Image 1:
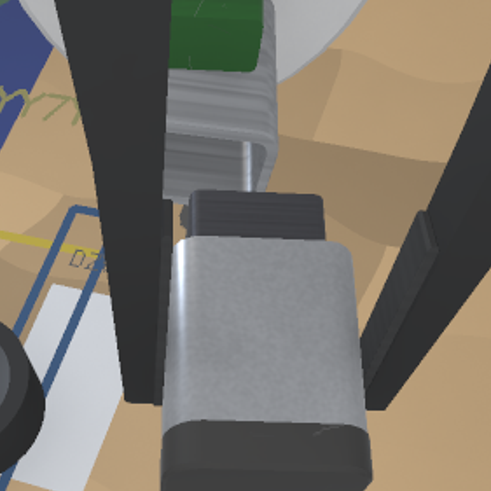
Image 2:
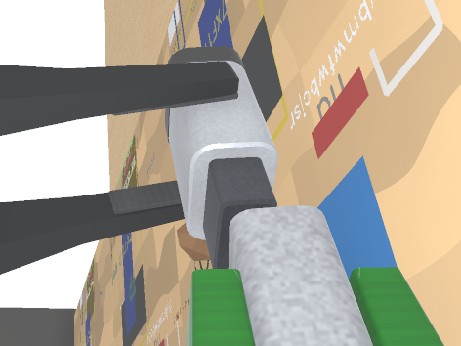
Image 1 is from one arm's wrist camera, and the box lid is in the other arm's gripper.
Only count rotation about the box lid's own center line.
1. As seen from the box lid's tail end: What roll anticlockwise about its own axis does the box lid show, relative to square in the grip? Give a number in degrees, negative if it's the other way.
5
